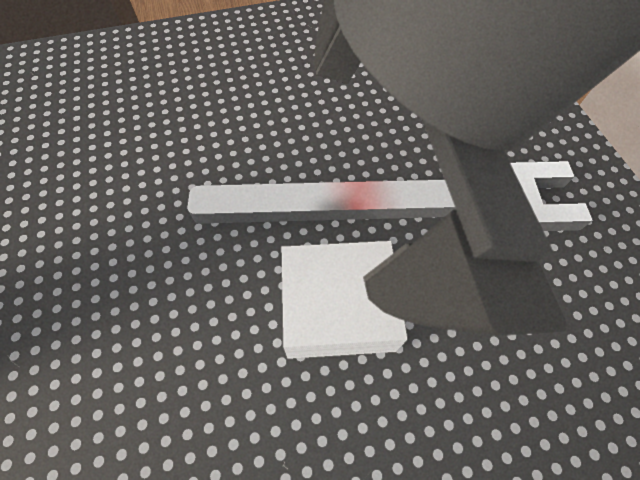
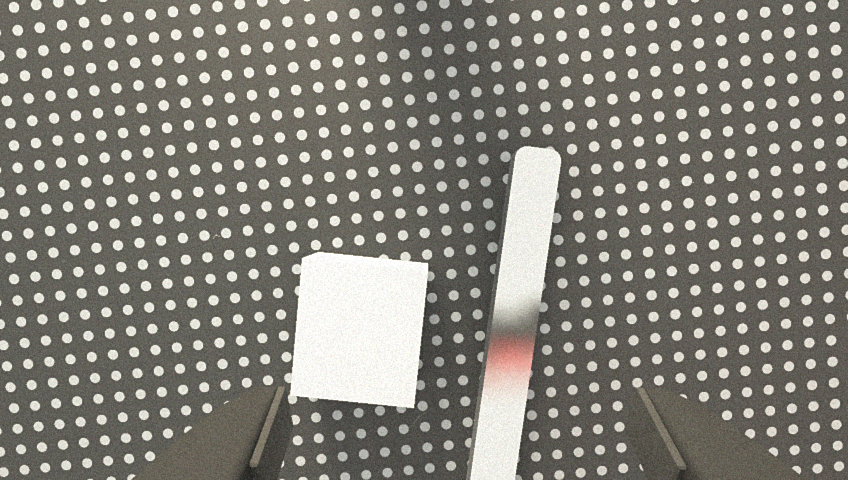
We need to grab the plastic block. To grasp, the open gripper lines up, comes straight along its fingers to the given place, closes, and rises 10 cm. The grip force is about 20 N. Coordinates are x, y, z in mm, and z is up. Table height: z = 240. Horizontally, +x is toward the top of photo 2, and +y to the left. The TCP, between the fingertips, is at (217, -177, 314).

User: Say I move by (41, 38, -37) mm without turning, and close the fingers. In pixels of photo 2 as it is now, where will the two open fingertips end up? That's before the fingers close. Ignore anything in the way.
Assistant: (215, 255) and (485, 256)

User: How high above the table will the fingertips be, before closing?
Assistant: 37 mm

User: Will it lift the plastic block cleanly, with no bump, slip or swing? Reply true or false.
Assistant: false
